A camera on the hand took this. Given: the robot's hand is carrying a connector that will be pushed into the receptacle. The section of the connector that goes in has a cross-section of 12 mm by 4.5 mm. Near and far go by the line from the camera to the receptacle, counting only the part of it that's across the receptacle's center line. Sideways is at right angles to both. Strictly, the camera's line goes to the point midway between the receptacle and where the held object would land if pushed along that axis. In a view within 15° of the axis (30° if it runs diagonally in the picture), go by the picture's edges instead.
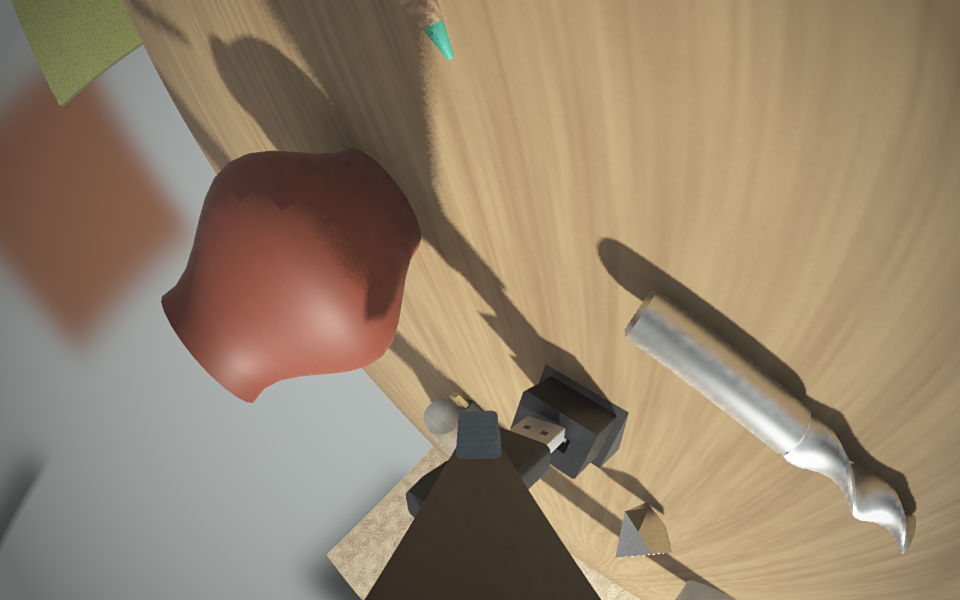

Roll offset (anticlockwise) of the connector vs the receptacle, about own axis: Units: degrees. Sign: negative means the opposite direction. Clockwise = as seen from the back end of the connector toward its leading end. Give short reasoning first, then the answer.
Across its leading end, its midline runs from (527, 421) to (564, 434)
Matched to the receptacle, that would run from (528, 417) to (563, 438)
So it's rolled about 16° anticlockwise
Answer: 16
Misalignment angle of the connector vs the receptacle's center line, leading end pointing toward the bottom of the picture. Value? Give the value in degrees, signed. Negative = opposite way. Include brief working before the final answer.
Leading end at (545, 427)
10 mm back along its center line: (526, 444)
If it were straight, that would be at (525, 442)
The difference has a component of 2.3 px toward the bottom of the picture
At about 3.78 px/mm, that's 2.3 / 3.78 = 0.6 mm
Its back end leans asin(0.6 / 10) = 3° that way, so its leading end points toward the top of the picture
Answer: -3
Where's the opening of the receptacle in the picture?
(549, 435)
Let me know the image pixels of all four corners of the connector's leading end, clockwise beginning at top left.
(528, 415), (565, 427), (564, 440), (527, 428)
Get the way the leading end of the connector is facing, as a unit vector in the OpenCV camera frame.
[0.63, -0.19, 0.75]
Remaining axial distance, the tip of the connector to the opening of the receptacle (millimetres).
1.4 mm
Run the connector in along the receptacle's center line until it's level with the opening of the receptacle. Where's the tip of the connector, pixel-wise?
(548, 426)
